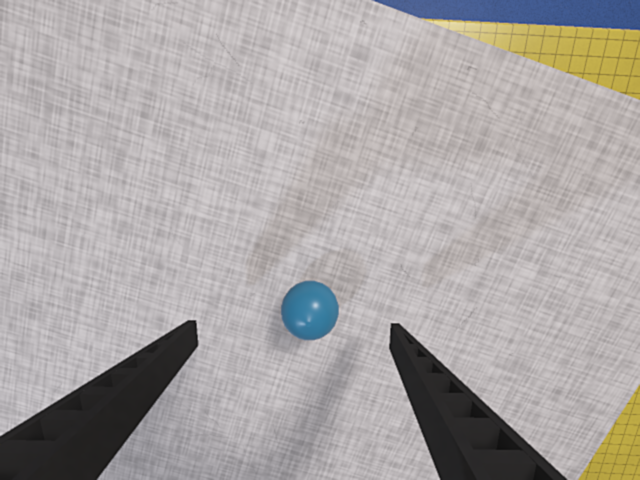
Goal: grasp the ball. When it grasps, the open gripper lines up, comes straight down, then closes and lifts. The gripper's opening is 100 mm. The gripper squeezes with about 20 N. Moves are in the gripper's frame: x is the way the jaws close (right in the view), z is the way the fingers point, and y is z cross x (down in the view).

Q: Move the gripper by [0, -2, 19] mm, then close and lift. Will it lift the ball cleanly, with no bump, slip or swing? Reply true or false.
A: true

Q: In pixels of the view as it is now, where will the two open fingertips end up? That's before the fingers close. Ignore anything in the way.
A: [212, 312] and [381, 314]

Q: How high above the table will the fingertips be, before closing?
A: 13 mm

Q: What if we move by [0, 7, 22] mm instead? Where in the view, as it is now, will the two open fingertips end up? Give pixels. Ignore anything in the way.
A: [215, 323] and [379, 325]

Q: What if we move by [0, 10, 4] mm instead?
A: [202, 346] and [386, 349]

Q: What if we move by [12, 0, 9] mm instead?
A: [226, 324] and [406, 326]

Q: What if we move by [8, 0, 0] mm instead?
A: [213, 333] and [406, 336]
